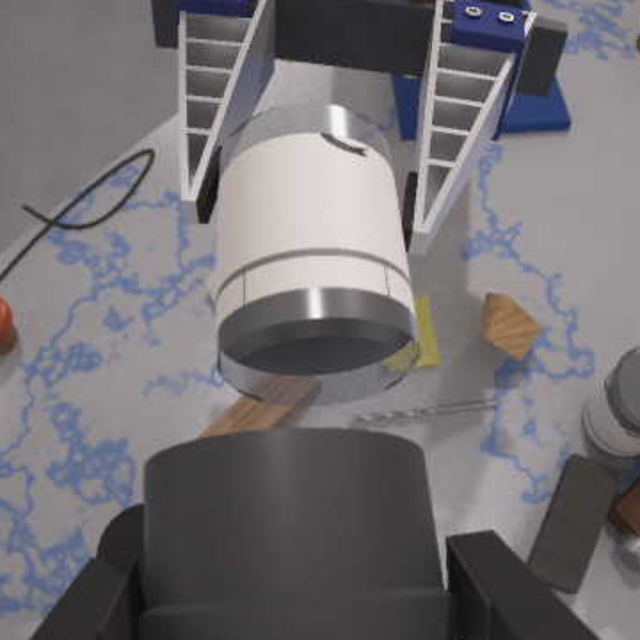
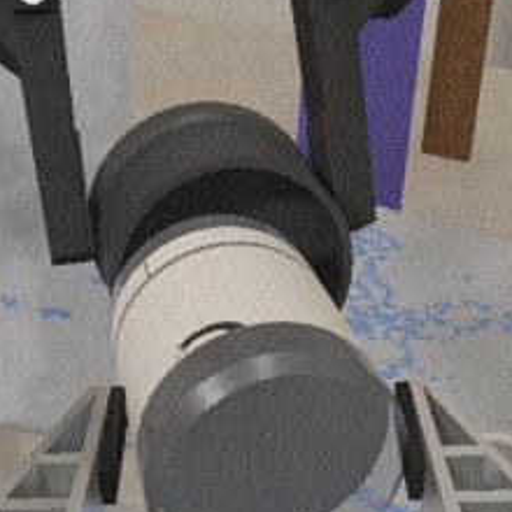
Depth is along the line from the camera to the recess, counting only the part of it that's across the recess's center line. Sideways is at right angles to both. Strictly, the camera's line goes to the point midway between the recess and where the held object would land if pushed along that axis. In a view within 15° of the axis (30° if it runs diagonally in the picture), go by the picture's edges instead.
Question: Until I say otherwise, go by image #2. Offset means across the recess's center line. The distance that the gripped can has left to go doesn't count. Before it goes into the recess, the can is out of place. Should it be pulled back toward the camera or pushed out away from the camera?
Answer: Pushed out
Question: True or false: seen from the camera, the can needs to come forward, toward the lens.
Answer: False
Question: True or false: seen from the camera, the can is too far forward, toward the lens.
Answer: True
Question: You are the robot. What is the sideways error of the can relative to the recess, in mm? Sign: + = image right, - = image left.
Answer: -6 mm
